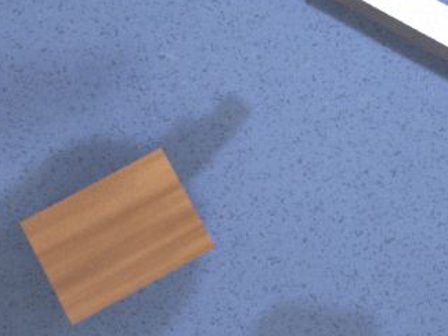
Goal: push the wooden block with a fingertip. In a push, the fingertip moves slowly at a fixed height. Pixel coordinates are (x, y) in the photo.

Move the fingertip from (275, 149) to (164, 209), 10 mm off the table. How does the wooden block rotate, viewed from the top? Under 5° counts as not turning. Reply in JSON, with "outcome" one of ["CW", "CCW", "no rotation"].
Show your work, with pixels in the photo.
In the photo, it goes mostly left.
The center of mass is at (119, 233).
The push's line passes through the center of mass.
Pushing left, through the center of mass, slides it with almost no turn.
Answer: {"outcome": "no rotation"}
